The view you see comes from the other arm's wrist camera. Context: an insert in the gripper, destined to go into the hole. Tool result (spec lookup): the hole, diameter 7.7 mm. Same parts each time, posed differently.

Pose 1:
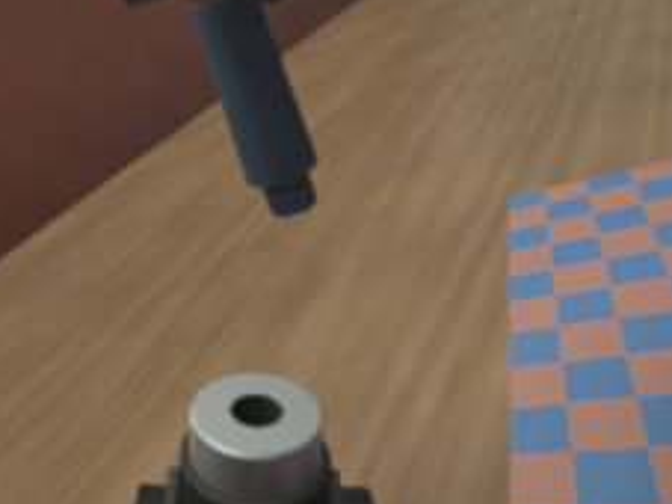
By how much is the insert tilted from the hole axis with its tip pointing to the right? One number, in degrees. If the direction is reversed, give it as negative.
+20
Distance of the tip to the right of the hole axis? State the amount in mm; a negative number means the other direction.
+4.2
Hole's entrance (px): (256, 410)

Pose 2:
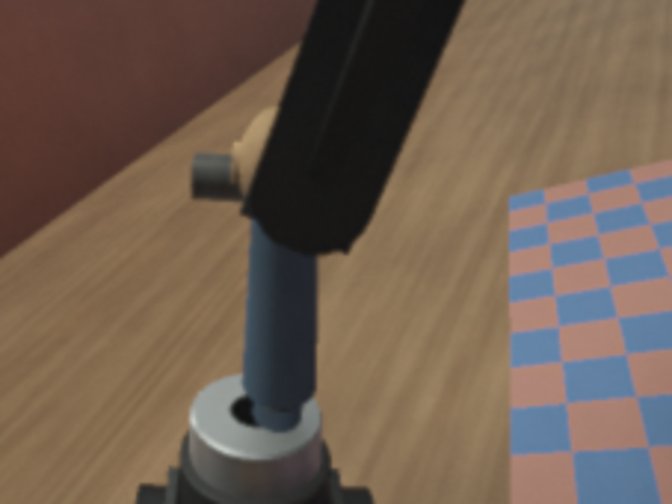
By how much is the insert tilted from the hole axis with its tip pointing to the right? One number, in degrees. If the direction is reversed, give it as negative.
0
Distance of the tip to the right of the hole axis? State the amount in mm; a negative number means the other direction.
+3.0
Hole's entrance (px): (256, 410)

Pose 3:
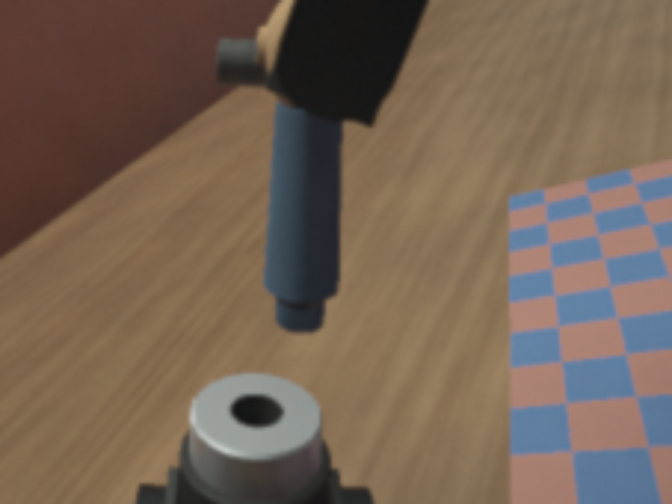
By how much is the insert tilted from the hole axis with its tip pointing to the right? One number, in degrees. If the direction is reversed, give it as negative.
0
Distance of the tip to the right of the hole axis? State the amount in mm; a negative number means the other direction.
+5.4
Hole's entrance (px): (256, 410)

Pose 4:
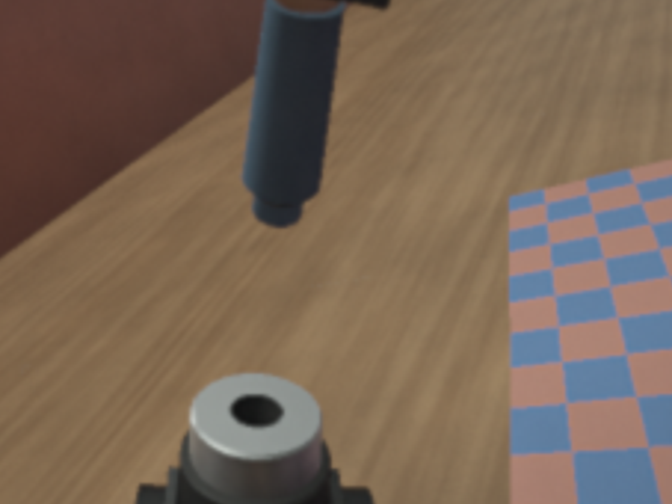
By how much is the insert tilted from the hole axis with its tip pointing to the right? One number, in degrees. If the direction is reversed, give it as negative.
-4
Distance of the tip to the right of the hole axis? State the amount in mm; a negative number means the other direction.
+1.9
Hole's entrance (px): (256, 410)

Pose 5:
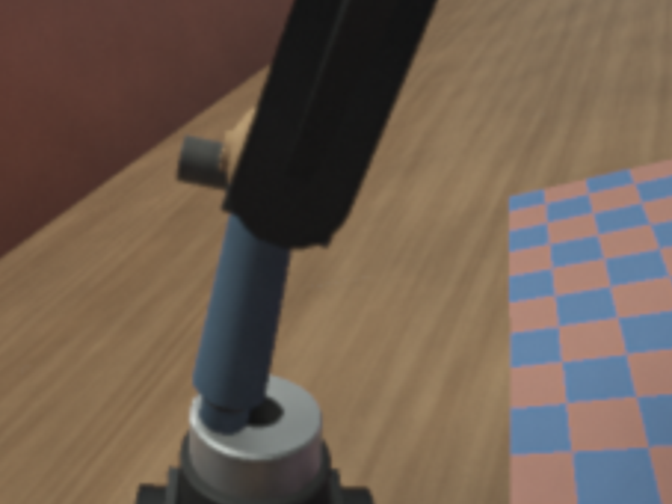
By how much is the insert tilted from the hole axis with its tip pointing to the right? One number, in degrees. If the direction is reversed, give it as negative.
-9
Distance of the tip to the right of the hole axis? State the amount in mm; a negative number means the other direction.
-4.7
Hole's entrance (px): (256, 410)

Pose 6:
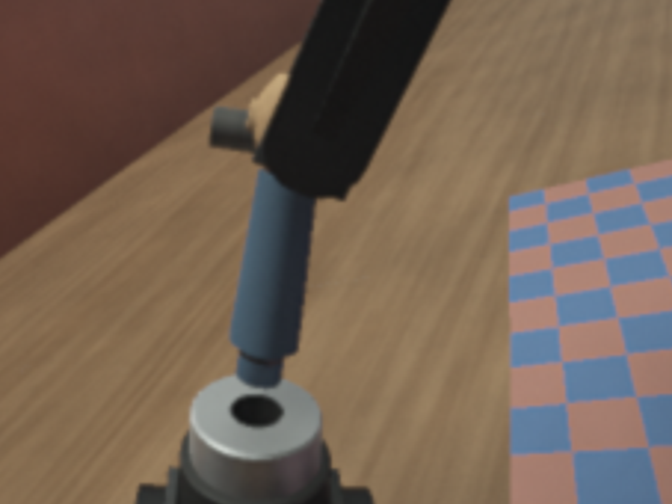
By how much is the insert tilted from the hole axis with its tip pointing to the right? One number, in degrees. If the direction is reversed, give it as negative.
-6
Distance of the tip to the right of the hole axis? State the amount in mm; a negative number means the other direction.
+0.1
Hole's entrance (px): (256, 410)

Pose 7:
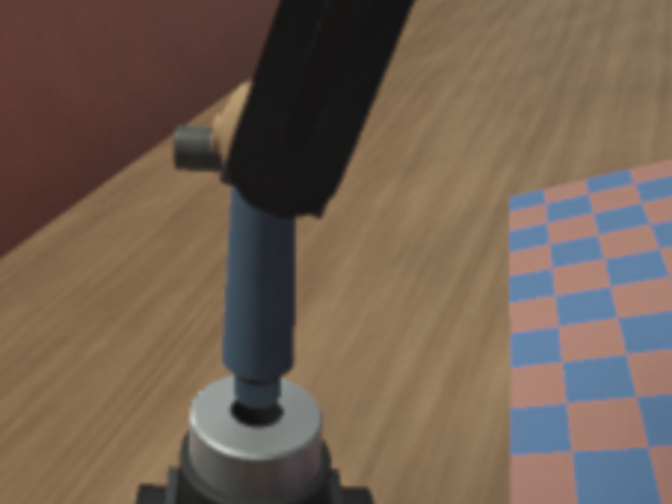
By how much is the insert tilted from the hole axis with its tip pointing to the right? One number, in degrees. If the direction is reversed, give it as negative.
0
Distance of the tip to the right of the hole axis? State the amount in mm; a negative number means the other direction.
0.0
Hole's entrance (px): (256, 410)

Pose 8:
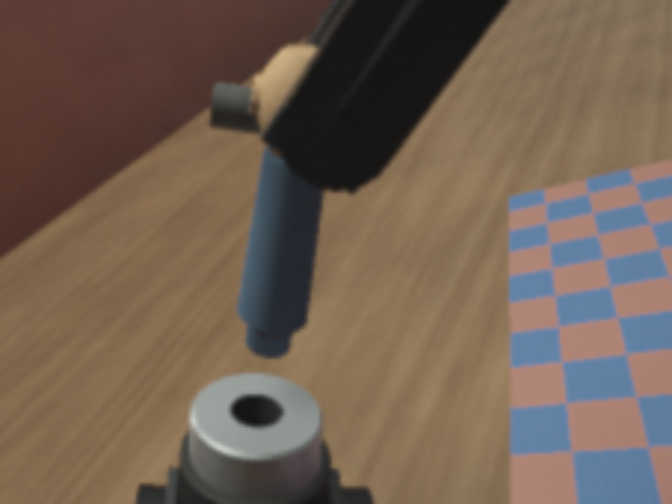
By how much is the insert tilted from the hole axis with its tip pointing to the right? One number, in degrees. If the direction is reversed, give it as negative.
-5
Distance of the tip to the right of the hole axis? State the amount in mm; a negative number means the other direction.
+1.3
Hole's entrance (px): (256, 410)
